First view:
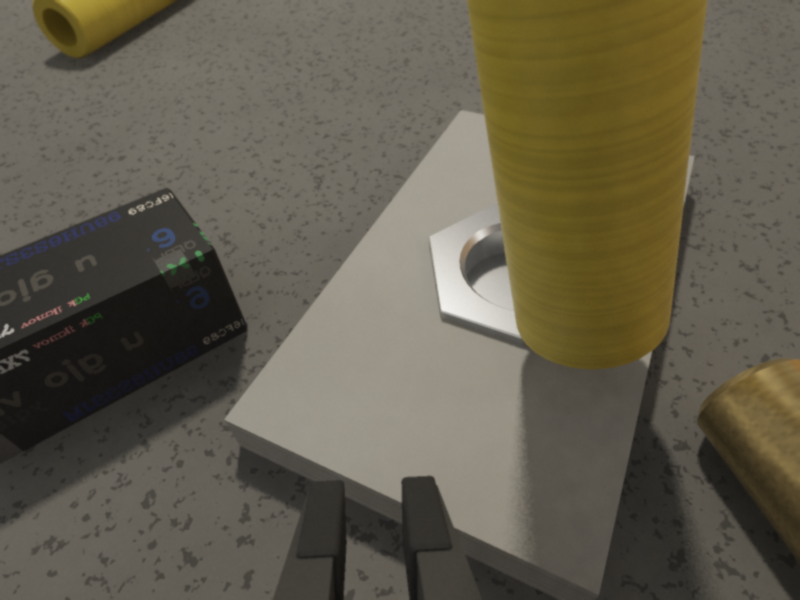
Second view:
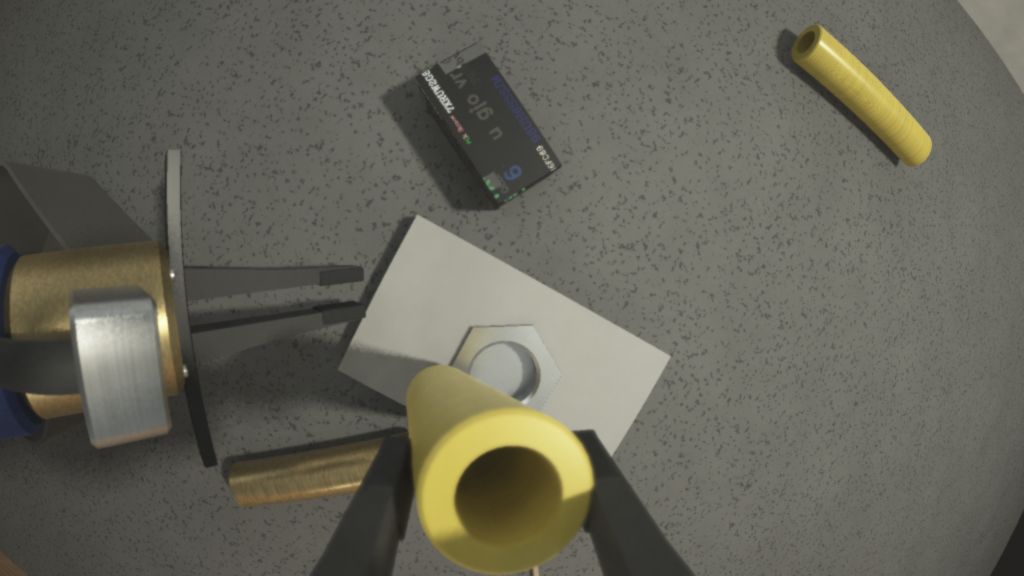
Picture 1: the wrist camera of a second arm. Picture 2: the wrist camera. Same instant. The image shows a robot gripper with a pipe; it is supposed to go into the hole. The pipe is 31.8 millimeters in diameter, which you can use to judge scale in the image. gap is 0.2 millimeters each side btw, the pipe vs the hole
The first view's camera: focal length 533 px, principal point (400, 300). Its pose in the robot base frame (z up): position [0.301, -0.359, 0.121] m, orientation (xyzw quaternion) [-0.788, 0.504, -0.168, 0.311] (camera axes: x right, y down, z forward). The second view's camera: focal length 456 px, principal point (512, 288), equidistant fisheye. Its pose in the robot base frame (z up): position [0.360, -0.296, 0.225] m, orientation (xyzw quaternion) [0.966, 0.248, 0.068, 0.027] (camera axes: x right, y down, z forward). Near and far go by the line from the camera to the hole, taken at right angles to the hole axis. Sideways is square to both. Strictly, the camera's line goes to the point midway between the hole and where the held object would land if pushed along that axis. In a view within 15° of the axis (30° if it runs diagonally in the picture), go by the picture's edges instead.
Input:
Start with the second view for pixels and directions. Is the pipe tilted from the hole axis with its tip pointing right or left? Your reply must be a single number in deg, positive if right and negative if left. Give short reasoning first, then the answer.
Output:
Tip at (441, 399)
50 mm back along its center line: (454, 419)
If it were straight, that would be at (436, 446)
The difference has a component of 20.8 px right
At about 2.9 px/mm, that's 20.8 / 2.9 = 7.2 mm
Its rear end leans asin(7.2 / 50) = 8° that way, so its tip points left
Answer: -8
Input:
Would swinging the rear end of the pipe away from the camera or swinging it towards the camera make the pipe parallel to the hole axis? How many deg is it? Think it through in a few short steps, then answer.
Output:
If it were straight, the pipe would be seen about 19° from end-on
It's seen about 9° from end-on
Its rear end leans 19 - 9 = 10° towards the camera, so its tip points away from the camera
Answer: away, 10°
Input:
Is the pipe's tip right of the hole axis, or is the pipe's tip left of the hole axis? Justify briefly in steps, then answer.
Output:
Tip at (441, 399), hole at (504, 376)
Gap along the axis ≈ 13.4 mm
Pushed straight in, it lands at (442, 390)
Its miss has a component of 63.2 px left
Scale that way ≈ 2.1 px/mm
Offset = 63.2 / 2.1 = 30.1 mm
Answer: left
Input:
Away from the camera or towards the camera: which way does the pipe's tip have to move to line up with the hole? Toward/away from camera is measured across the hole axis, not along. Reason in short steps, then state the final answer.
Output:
The second view: tip at (441, 399), hole at (504, 376)
The first view: tip at (589, 312), hole at (524, 263)
Let g be the gap along the axis, d the offset away from the second view's camera, and s the offset to the right in the second view
s ≈ -30.1 mm
In the second view it looks 0.5 mm out along the axis: 0.29 g + 0.93 d + 0.22 s = 0.5
In the first view it looks -8.5 mm out along the axis: 0.72 g + 0.28 d + 0.63 s = -8.5
Solving: g = 13.1 mm, d = 3.6 mm
Answer: towards
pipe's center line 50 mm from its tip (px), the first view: (583, 89)
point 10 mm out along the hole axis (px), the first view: (528, 235)
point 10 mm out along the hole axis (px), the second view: (506, 382)
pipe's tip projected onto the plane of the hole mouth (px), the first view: (576, 348)
